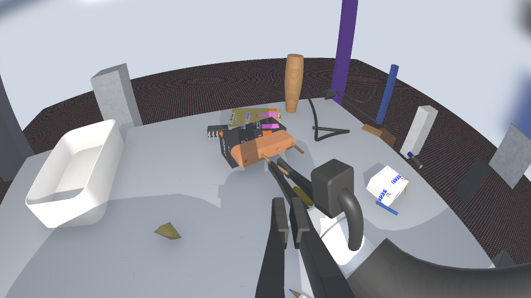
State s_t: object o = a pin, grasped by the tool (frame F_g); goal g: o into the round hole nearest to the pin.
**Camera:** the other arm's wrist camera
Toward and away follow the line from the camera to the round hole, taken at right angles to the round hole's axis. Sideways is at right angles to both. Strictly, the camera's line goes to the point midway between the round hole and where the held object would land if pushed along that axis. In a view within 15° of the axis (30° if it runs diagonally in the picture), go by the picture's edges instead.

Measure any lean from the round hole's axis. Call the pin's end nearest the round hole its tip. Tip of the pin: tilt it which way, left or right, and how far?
8° to the right

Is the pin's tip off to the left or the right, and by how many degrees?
The left, 8°
